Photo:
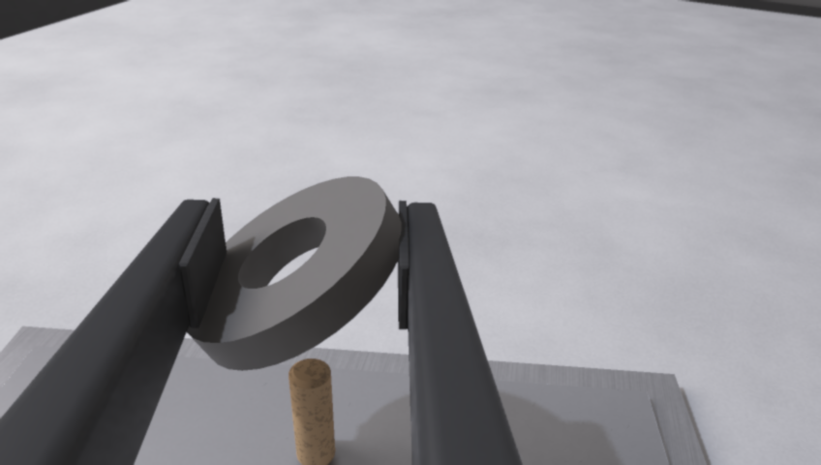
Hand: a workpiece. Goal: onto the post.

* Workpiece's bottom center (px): (303, 279)
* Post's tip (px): (309, 369)
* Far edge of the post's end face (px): (308, 358)
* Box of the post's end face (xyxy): [293, 358, 325, 381]
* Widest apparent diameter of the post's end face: 32 px
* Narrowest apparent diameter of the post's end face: 23 px
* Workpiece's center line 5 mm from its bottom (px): (287, 259)
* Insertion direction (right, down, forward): [-0.02, 0.83, 0.56]
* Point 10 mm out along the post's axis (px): (306, 330)
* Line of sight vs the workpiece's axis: 62°
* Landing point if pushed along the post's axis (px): (310, 368)
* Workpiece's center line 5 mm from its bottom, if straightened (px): (301, 256)

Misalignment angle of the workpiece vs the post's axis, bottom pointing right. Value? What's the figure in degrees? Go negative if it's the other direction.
29

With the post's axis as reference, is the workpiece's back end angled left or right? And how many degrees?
29° left

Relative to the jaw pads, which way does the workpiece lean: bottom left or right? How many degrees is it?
29° right

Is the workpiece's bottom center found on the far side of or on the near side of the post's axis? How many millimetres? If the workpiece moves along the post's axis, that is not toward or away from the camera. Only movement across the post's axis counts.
0 mm

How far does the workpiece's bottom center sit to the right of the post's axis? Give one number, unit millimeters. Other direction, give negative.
0
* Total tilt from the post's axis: 29°
